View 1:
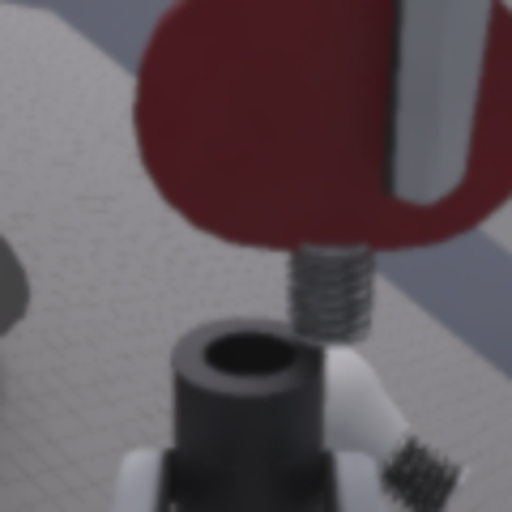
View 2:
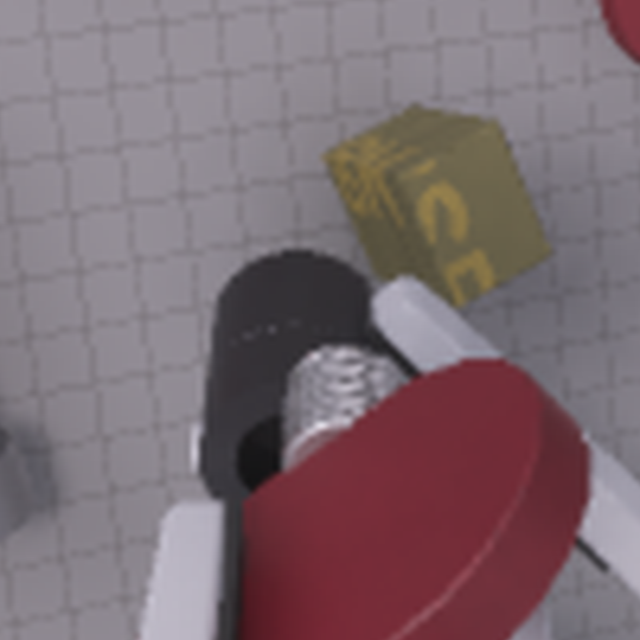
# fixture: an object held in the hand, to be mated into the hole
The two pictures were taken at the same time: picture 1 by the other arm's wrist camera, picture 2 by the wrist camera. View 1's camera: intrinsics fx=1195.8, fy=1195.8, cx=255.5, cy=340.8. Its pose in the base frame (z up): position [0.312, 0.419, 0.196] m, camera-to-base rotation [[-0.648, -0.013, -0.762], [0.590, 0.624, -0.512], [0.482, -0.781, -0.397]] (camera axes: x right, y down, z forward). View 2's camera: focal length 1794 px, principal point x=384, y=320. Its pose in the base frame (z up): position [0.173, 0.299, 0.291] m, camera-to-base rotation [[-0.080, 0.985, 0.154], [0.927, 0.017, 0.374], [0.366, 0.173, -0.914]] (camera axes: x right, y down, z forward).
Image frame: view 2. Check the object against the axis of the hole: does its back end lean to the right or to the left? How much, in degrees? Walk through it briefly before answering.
Tip at x=343, y=390
30 mm back along its center line: x=345, y=617
If it were straight, that would be at x=345, y=617
The difference has a component of 0.0 px to the right
At about 13.75 px/mm, that's 0.0 / 13.75 = 0.0 mm
Its back end leans asin(0.0 / 30) = 0° that way
So: 0°

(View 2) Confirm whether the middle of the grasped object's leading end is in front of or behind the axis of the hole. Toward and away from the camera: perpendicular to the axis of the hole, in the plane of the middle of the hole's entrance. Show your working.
View 2: tip at x=343, y=390, hole at x=293, y=461
View 1: tip at x=328, y=329, hole at x=249, y=353
Let g be the gap along the axis, d the offset away from view 2's camera, and s the offset to the right in view 2
s ≈ 4.3 mm
In view 2 it looks -6.3 mm out along the axis: 0.58 g + 0.81 d - 0.02 s = -6.3
In view 1 it looks 2.9 mm out along the axis: 0.87 g - 0.37 d - 0.32 s = 2.9
Solving: g = 1.3 mm, d = -8.6 mm
So: in front
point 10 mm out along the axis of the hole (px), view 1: x=250, y=272
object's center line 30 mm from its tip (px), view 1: x=340, y=66
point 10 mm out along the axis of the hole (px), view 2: x=291, y=529
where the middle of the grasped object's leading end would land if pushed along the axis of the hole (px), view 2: x=343, y=382
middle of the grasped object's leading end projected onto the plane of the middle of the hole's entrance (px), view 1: x=327, y=338
